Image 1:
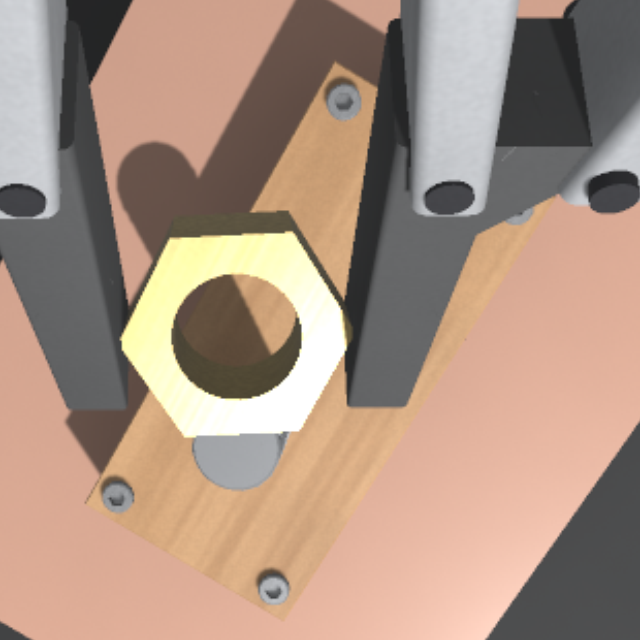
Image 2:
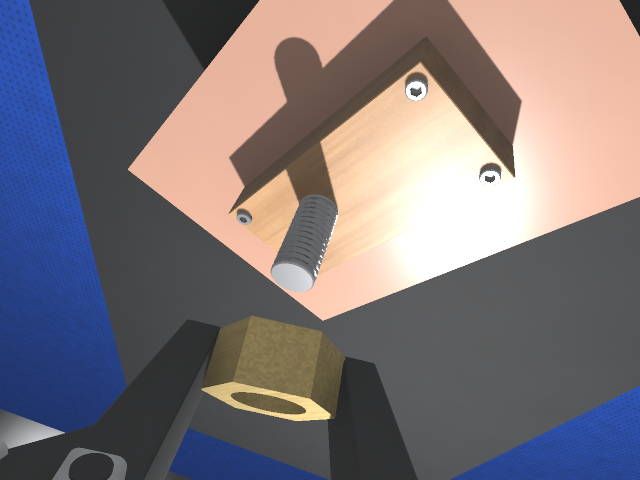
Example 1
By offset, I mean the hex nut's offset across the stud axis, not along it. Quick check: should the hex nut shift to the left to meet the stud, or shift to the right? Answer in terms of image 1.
It should shift to the left.
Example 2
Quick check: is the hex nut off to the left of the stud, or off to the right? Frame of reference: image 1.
It's off to the right.
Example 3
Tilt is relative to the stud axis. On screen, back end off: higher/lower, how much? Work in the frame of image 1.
Lower, 9.8°
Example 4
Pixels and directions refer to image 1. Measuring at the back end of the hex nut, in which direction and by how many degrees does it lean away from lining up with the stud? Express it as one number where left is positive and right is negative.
-6.9°
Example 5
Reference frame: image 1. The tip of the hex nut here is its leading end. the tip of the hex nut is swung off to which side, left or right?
left
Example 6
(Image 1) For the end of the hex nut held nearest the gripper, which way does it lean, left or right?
right
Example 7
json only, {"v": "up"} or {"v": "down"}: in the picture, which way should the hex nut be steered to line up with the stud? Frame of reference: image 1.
{"v": "down"}
